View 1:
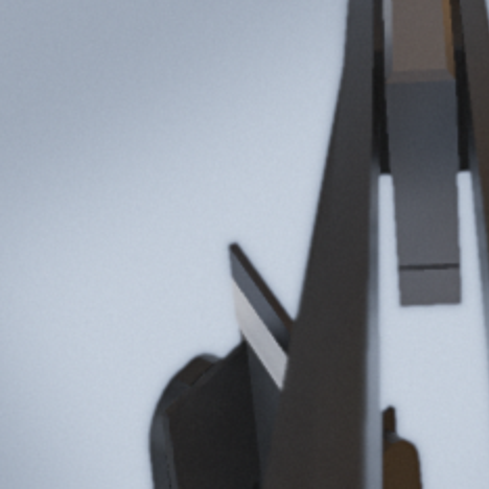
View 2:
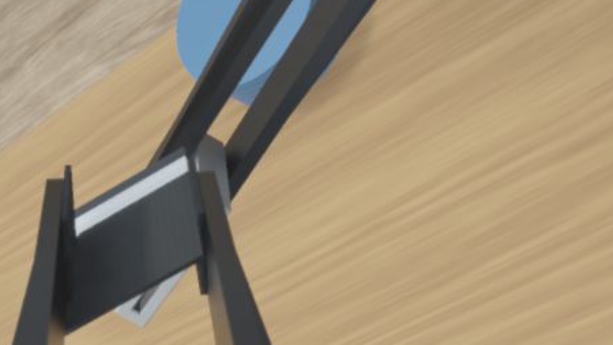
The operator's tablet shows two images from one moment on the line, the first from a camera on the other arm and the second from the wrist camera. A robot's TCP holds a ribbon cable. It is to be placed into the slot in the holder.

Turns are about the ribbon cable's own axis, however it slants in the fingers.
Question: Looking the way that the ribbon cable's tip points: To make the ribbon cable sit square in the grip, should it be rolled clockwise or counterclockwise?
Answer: clockwise
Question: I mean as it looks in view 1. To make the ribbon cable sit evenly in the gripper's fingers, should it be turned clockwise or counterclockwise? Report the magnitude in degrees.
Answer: counterclockwise, 29°
